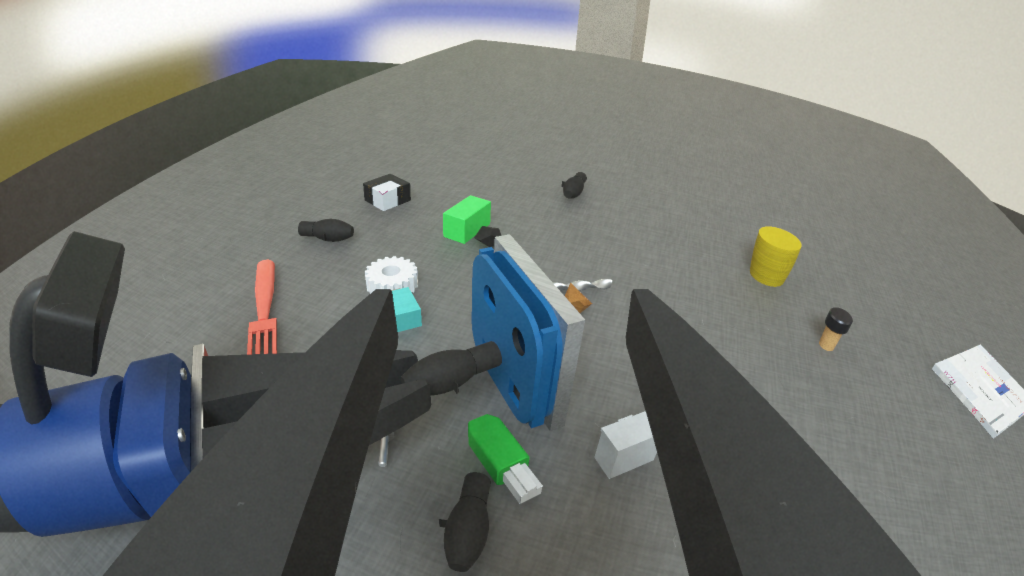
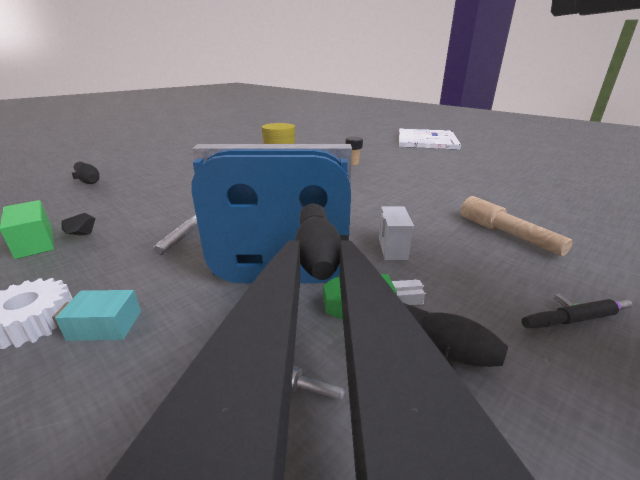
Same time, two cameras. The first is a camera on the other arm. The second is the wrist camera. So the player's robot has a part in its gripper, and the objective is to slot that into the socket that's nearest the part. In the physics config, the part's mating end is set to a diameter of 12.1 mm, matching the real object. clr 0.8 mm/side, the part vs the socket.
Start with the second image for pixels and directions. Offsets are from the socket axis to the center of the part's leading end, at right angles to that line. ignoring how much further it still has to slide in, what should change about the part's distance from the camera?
make it closer

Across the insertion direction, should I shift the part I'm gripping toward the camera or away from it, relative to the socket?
I should shift it toward the camera.

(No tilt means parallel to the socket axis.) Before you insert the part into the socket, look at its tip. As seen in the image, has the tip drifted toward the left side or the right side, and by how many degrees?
The left side, 6 degrees
